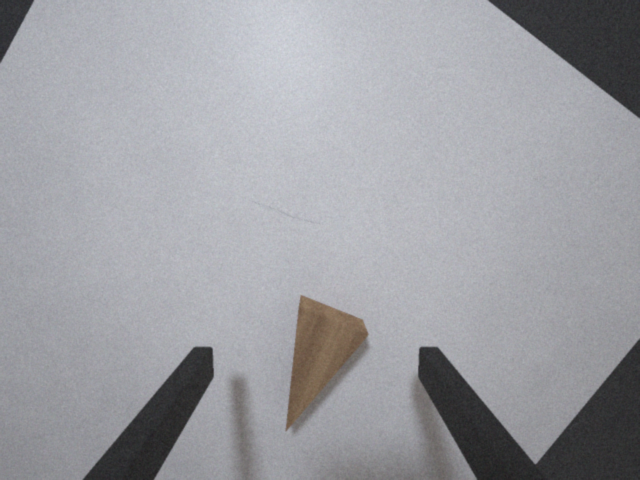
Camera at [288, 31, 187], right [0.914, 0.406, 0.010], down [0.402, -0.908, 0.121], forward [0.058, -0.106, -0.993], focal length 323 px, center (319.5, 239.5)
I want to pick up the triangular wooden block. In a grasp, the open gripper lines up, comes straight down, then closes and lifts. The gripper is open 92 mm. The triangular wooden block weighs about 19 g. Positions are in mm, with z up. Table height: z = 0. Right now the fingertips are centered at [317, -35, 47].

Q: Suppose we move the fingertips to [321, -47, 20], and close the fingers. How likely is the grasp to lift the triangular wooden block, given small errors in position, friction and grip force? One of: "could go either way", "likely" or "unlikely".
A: could go either way
